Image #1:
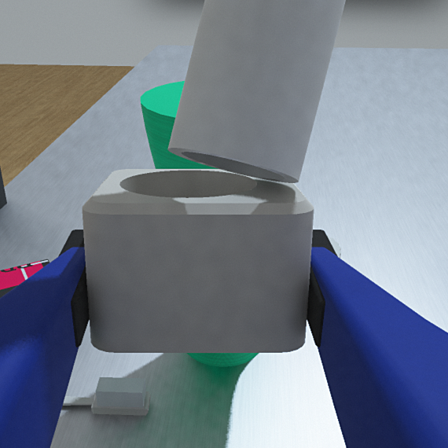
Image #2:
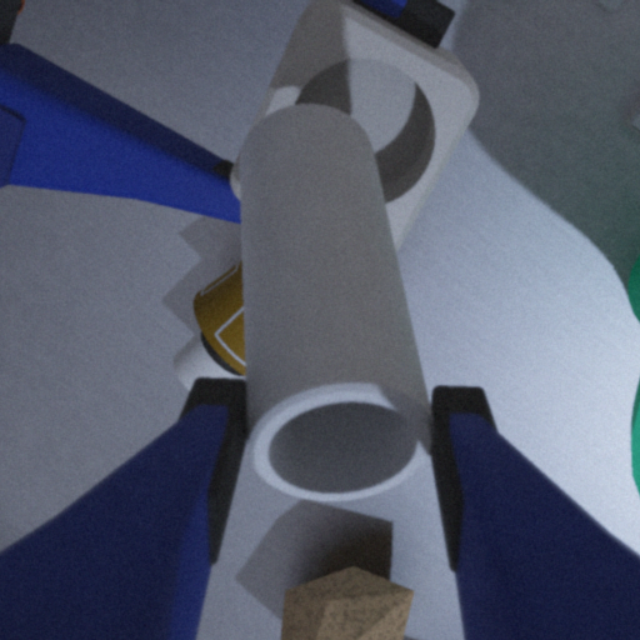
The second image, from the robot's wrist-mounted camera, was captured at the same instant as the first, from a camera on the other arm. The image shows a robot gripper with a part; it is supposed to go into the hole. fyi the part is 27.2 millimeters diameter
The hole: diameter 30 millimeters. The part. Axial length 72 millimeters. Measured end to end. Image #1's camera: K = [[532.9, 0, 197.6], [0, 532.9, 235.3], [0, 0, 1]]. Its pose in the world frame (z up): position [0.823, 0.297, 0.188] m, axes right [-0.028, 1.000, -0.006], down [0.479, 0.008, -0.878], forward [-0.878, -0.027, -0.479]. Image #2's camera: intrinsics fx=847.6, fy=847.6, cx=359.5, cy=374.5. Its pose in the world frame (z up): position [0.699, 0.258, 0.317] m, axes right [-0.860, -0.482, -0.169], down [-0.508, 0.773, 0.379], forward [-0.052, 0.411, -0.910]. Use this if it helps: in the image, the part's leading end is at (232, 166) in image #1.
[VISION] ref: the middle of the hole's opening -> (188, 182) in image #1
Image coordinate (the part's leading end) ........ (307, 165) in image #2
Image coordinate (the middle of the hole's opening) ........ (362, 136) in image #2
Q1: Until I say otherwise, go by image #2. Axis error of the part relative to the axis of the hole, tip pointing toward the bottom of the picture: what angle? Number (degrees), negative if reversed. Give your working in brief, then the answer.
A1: Tip at (307, 165)
50 mm back along its center line: (329, 341)
If it were straight, that would be at (290, 250)
The difference has a component of 98.7 px toward the bottom of the picture
At about 5.96 px/mm, that's 98.7 / 5.96 = 16.6 mm
Its back end leans asin(16.6 / 50) = 19° that way, so its tip points toward the top of the picture
Answer: -19
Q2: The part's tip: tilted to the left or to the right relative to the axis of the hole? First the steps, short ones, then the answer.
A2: Tip at (307, 165)
50 mm back along its center line: (329, 341)
If it were straight, that would be at (290, 250)
The difference has a component of 35.2 px to the right
At about 6.44 px/mm, that's 35.2 / 6.44 = 5.5 mm
Its back end leans asin(5.5 / 50) = 6° that way, so its tip points to the left
Answer: left
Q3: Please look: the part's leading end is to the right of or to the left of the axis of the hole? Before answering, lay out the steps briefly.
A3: Tip at (307, 165), hole at (362, 136)
Gap along the axis ≈ 4.9 mm
Pushed straight in, it lands at (308, 159)
Its miss has a component of 53.8 px to the left
Scale that way ≈ 4.88 px/mm
Offset = 53.8 / 4.88 = 11.0 mm
Answer: left
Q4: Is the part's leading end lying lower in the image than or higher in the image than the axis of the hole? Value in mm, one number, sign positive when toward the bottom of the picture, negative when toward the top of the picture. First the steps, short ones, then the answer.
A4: Tip at (307, 165), hole at (362, 136)
Gap along the axis ≈ 4.9 mm
Pushed straight in, it lands at (308, 159)
Its miss has a component of 22.8 px toward the bottom of the picture
Scale that way ≈ 4.92 px/mm
Offset = 22.8 / 4.92 = 4.6 mm
Answer: 4.6
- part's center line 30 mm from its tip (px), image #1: (269, 20)
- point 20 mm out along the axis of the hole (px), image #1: (188, 87)
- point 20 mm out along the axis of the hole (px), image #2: (362, 160)
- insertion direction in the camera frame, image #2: [0.00, -0.47, 0.88]
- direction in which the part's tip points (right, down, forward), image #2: [-0.11, -0.73, 0.67]
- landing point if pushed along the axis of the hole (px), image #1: (232, 189)
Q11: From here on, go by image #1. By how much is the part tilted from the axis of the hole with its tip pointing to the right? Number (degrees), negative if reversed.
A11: -14
